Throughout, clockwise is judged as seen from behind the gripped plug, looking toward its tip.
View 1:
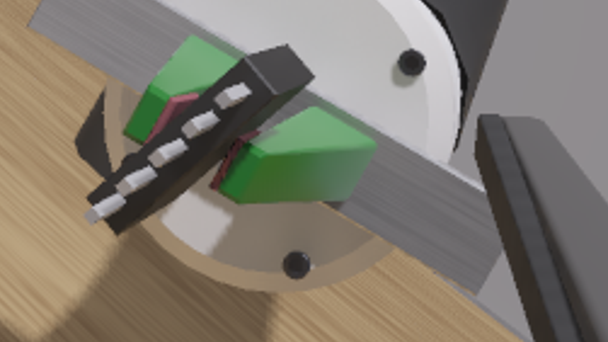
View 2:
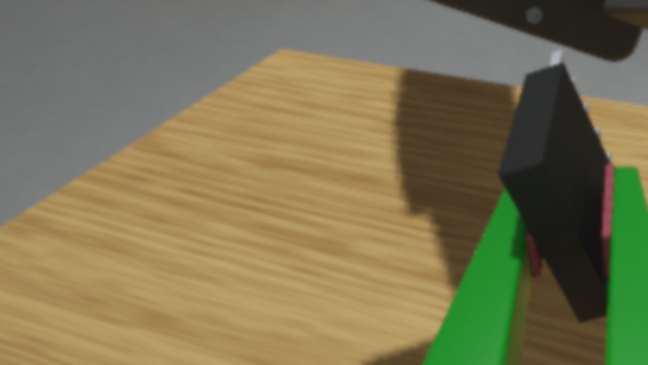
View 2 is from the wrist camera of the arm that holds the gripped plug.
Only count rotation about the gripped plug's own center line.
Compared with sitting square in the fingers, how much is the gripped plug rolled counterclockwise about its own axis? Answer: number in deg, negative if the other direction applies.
19.4

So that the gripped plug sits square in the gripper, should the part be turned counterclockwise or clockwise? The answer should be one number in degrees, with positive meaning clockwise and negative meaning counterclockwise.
19.4
